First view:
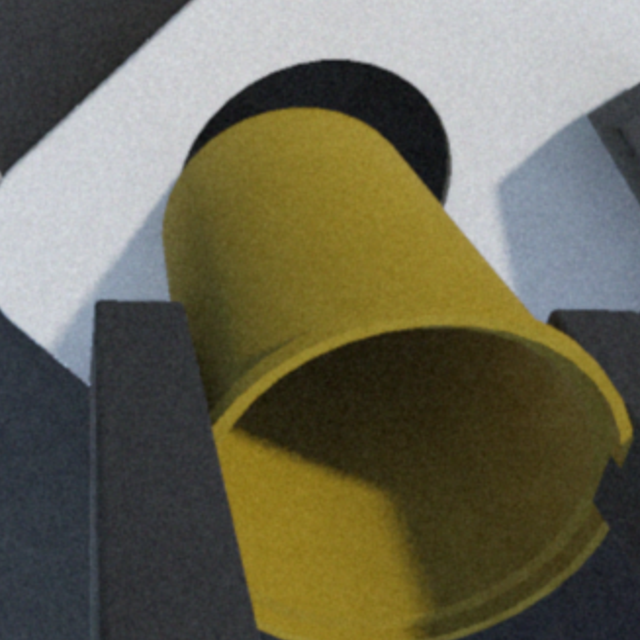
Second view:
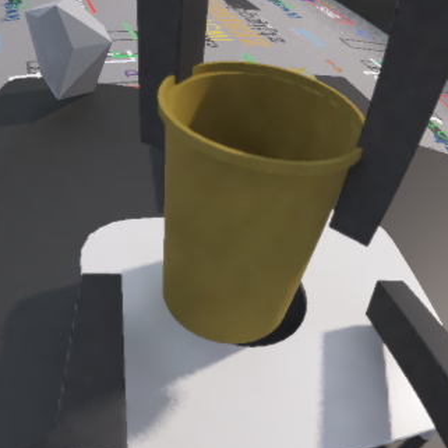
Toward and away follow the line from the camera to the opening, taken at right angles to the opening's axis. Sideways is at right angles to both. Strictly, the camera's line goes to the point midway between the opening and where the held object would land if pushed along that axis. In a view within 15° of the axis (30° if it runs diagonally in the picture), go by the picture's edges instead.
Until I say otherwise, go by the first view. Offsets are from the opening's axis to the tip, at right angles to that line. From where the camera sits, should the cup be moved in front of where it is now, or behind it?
in front
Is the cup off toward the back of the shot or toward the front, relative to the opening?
Toward the back
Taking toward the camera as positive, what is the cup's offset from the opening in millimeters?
-1.8 mm
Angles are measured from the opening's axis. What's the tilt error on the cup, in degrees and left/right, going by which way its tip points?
2° right
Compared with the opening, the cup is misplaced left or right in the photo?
Left
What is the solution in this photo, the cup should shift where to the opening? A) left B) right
B
